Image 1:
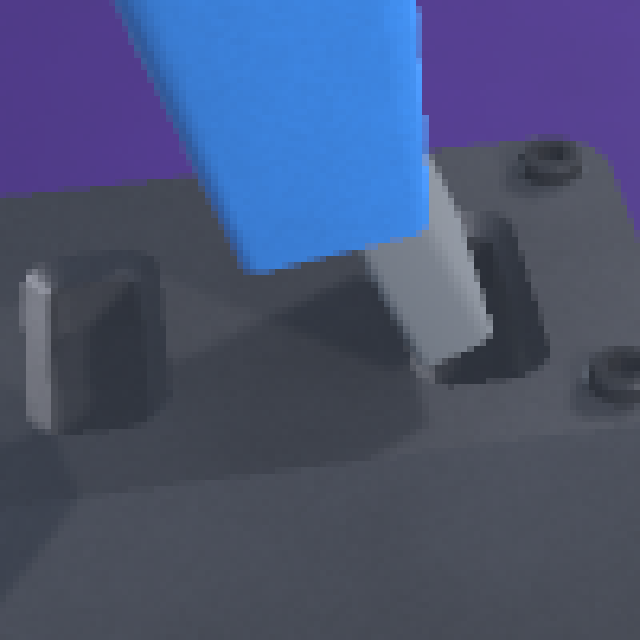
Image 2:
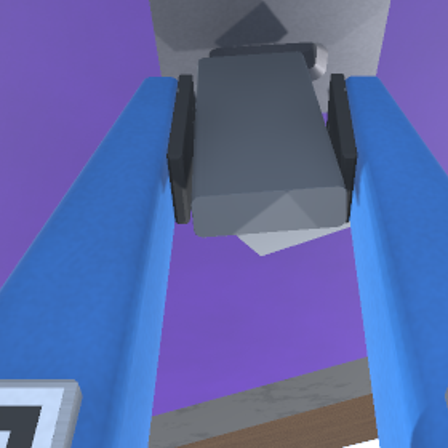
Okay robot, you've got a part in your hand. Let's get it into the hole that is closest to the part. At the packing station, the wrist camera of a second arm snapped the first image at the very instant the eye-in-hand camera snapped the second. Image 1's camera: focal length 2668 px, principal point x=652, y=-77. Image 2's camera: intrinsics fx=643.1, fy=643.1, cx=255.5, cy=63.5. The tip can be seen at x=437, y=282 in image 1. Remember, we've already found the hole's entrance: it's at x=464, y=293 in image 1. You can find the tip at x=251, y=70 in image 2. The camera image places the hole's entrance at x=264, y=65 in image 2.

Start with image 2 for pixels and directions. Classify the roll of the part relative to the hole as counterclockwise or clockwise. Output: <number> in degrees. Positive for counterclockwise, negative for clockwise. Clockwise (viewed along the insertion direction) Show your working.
Across its tip, its midline runs from x=198, y=73 to x=303, y=66
Matched to the hole, that would run from x=198, y=73 to x=303, y=67
So it's rolled about 1° counterclockwise
Answer: +1

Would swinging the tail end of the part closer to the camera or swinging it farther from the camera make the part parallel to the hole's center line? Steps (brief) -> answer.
If it were straight, the part would be seen about 47° from end-on
It's seen about 26° from end-on
Its tail end leans 47 - 26 = 21° closer to the camera, so its tip points farther from the camera
Answer: farther

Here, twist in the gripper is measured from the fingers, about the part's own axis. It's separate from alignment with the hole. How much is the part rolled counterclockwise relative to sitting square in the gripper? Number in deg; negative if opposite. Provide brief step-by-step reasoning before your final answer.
Across its tip, its midline runs from x=198, y=73 to x=303, y=66
Square in the fingers, that would run from x=198, y=72 to x=303, y=68
So it's rolled about 2° counterclockwise
Answer: +2

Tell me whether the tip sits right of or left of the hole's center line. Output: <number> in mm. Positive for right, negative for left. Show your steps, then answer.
Tip at x=251, y=70, hole at x=264, y=65
Gap along the axis ≈ 3.5 mm
Pushed straight in, it lands at x=249, y=57
Its miss has a component of 13.3 px left
Scale that way ≈ 5.06 px/mm
Offset = 13.3 / 5.06 = 2.6 mm
Answer: -2.6

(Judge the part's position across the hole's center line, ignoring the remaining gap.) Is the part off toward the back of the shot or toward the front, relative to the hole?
Toward the front

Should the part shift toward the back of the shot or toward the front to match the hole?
Toward the back
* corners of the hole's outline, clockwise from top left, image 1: x=401, y=228, x=489, y=218, x=532, y=362, x=436, y=374
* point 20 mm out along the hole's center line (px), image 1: x=458, y=94
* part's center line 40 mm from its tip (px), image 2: x=268, y=197
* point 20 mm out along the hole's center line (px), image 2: x=275, y=146
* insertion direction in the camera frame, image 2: [-0.09, -0.72, 0.69]
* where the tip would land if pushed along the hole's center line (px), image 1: x=438, y=316

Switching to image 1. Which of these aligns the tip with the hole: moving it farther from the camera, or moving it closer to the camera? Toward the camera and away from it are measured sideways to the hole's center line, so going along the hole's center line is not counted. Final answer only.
farther
